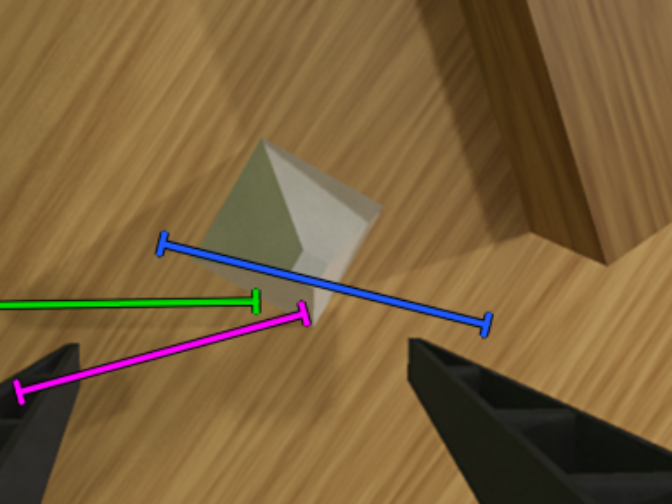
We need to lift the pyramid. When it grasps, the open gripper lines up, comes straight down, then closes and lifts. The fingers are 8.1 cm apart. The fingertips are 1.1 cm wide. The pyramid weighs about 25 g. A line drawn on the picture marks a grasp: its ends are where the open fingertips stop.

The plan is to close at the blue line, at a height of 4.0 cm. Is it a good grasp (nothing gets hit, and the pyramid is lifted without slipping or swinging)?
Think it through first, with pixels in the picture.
Open fingertips: (162, 243) and (486, 324)
Way in: clear.
Between the pads: nothing. They close 0.3 cm short of it.
Answer: No
